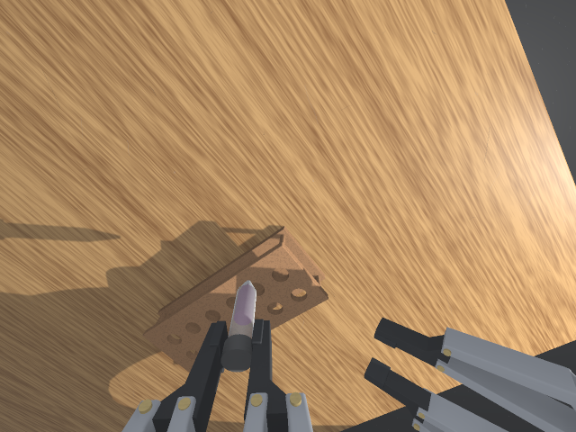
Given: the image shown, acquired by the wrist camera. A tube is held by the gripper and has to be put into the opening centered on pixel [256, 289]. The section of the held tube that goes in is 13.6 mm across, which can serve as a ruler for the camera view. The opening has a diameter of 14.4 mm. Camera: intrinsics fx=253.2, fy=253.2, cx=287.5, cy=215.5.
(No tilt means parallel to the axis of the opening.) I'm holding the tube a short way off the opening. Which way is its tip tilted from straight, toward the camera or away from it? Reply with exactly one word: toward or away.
away
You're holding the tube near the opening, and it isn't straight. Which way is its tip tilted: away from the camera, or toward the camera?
away
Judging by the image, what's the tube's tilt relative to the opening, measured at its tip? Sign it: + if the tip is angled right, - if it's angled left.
-5°
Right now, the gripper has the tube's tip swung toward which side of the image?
Left
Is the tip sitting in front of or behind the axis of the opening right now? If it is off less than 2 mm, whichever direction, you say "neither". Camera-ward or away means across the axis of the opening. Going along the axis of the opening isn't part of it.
in front
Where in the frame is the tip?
[248, 282]
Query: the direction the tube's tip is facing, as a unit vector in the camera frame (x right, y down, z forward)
[-0.06, -0.37, 0.93]
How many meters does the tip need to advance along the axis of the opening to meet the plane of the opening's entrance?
0.0217 m
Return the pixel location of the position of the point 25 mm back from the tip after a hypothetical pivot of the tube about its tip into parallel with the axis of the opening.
[241, 306]
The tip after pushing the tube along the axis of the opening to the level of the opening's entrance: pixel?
[253, 265]
